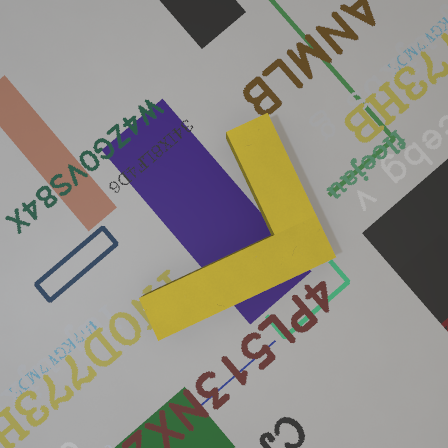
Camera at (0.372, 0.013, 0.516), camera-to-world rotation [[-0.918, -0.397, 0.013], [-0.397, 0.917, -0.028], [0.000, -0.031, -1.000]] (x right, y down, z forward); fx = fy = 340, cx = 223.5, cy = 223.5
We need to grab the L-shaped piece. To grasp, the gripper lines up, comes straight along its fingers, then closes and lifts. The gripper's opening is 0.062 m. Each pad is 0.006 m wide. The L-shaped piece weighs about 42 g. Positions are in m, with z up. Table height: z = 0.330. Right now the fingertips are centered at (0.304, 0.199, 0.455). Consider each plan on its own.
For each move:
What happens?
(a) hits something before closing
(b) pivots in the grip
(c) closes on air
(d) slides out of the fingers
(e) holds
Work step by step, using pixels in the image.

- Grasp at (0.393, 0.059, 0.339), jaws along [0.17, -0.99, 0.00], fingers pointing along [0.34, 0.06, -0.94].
Open fingertips: (135, 357) and (165, 240)
Their height above the table: 0.009 m
Way in: clear.
The fingers overlap it by 0.005 m from their tips.
They meet a corner or a slope.
That's too steep for friction to hold.
Answer: d

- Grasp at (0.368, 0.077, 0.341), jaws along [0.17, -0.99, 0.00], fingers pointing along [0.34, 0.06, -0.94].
Open fingertips: (166, 413) and (195, 294)
Their height above the table: 0.011 m
Way in: a finger hits the L-shaped piece at (202, 293).
Answer: a

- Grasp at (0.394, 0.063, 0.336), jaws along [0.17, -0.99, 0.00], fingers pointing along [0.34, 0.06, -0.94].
Open fingertips: (132, 363) and (161, 247)
Their height above the table: 0.006 m
Way in: clear.
The fingers overlap it by 0.007 m from their tips.
They meet a corner or a slope.
That's too steep for friction to hold.
Answer: d

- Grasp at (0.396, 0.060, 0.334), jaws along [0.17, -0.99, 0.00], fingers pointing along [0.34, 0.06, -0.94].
Open fingertips: (132, 354) and (161, 241)
Their height above the table: 0.004 m
Way in: clear.
The fingers overlap it by 0.010 m from their tips.
They meet a corner or a slope.
That's too steep for friction to hold.
Answer: d

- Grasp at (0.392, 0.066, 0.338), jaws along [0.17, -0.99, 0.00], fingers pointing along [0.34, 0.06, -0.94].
Open fingertips: (132, 370) and (161, 254)
Their height above the table: 0.008 m
Way in: clear.
The fingers overlap it by 0.006 m from their tips.
They meet a corner or a slope.
That's too steep for friction to hold.
Answer: d

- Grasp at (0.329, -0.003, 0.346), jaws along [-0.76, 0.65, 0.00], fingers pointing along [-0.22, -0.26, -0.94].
Open fingertips: (288, 183) and (343, 295)
Their height above the table: 0.016 m
Way in: clear.
Between the pads: nothing. They close 0.003 m short of it.
Answer: c
